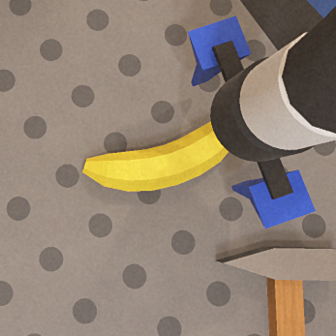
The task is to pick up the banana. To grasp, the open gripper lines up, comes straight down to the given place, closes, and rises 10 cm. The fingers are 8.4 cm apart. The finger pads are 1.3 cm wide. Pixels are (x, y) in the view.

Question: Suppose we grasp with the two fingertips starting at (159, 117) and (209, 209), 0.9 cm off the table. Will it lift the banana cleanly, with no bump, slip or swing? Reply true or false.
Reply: true
